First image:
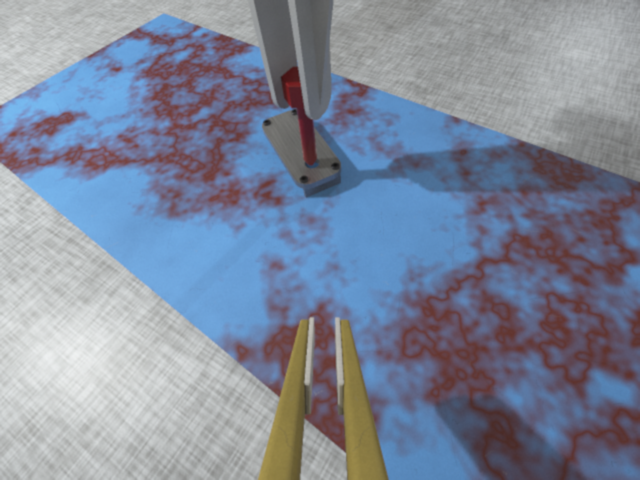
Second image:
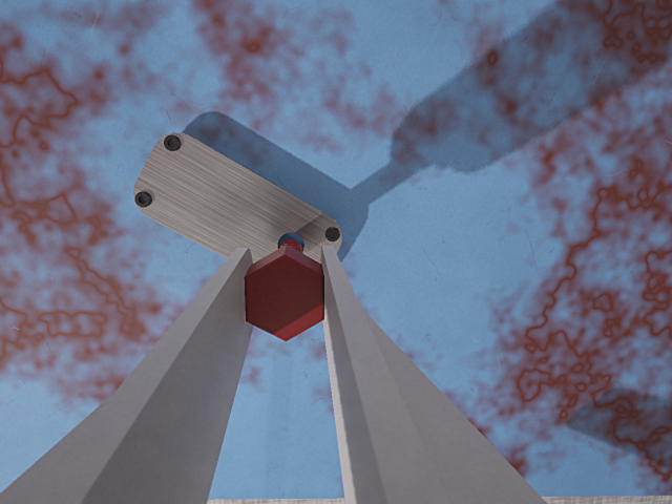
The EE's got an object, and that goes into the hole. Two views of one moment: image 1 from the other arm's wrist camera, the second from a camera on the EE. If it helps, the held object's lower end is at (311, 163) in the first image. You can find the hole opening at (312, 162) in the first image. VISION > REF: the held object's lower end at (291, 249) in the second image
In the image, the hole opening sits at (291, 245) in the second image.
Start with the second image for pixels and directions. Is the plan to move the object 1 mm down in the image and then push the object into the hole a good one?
Not yet. That move goes the wrong way. Move the object 1 mm up in the image. Then slide it straight in.
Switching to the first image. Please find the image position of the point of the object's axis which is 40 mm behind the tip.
(305, 115)
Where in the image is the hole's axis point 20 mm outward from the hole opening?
(309, 140)
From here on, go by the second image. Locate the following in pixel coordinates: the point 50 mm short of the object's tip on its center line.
(287, 282)
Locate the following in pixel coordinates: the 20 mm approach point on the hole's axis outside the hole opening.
(289, 256)
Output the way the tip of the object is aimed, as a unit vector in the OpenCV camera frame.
[-0.08, -0.18, 0.98]
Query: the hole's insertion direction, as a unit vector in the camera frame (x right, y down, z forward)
[-0.08, -0.20, 0.98]
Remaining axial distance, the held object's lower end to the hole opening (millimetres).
0 mm
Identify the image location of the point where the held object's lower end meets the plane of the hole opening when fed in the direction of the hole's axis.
(291, 249)
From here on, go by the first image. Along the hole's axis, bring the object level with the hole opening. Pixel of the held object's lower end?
(311, 164)
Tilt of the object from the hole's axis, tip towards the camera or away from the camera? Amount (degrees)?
towards, 1°
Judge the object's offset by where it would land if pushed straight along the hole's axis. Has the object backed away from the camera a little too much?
No
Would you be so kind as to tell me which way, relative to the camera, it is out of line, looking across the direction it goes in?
Toward the camera
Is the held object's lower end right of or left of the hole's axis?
left
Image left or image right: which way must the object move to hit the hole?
Image right
